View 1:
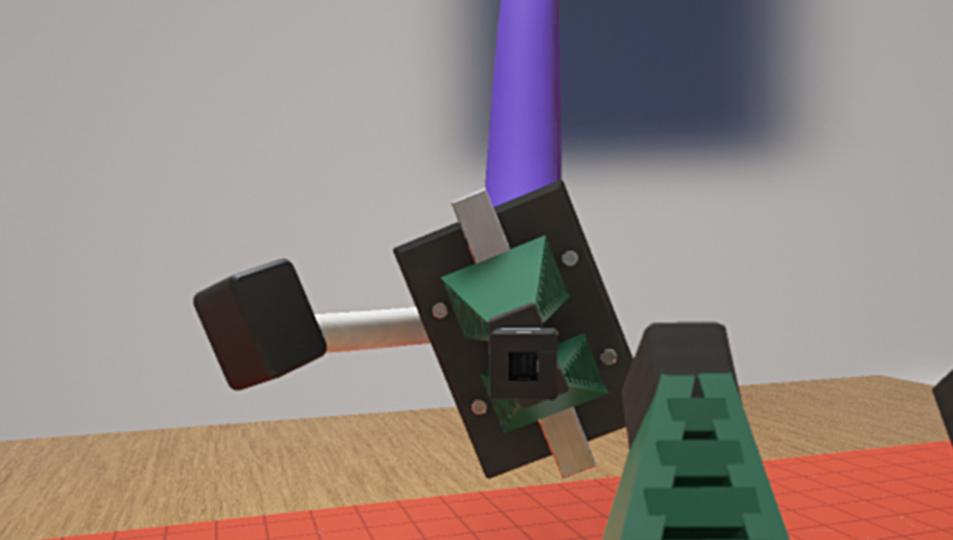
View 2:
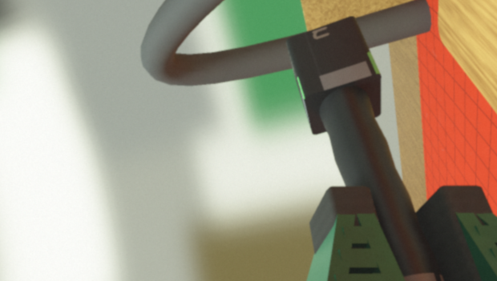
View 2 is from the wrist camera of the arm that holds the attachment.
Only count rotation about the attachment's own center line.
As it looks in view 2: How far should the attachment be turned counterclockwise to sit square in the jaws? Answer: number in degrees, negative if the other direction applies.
-21.3
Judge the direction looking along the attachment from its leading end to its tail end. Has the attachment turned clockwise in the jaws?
yes
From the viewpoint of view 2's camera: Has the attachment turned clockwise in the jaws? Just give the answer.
no
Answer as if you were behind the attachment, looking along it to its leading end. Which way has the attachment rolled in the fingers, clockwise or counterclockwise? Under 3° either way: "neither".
counterclockwise
